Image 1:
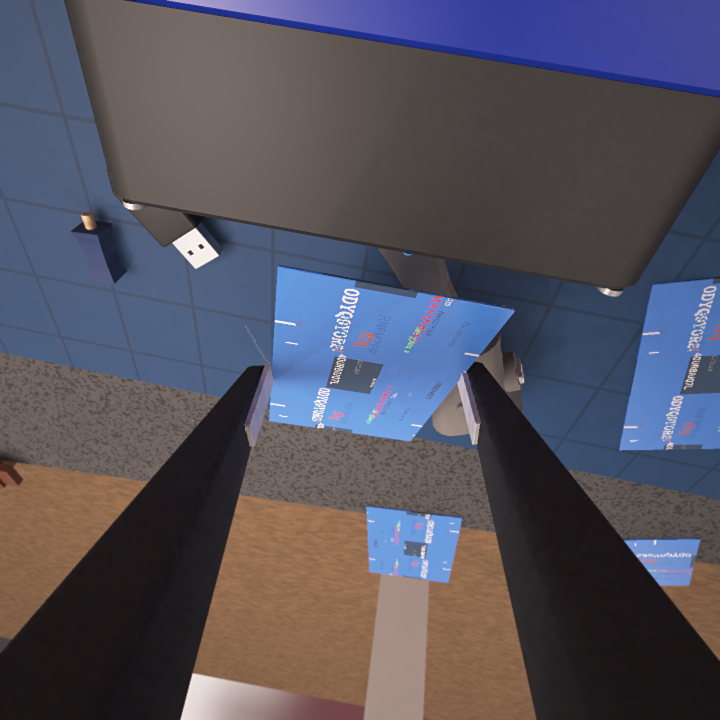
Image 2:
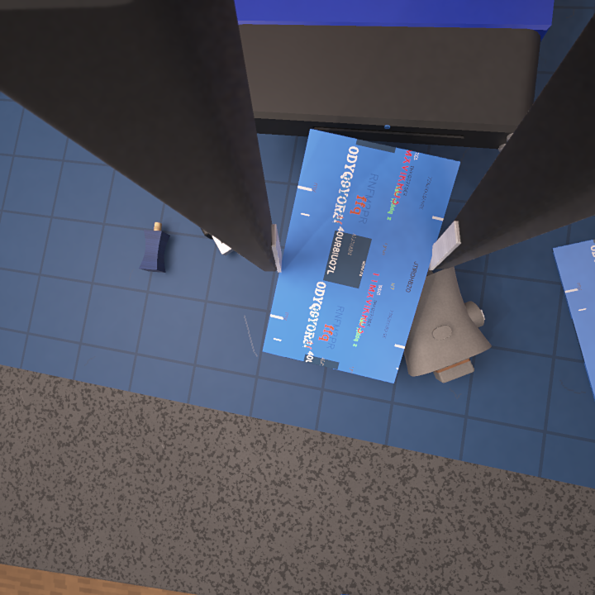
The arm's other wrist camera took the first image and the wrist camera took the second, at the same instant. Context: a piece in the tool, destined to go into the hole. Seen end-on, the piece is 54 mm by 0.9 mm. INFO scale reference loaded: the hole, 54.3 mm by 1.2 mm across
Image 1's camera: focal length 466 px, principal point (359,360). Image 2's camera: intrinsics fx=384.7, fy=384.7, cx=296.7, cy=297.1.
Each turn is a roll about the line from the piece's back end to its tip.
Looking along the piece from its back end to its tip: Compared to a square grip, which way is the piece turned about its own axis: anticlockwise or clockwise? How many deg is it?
4° anticlockwise
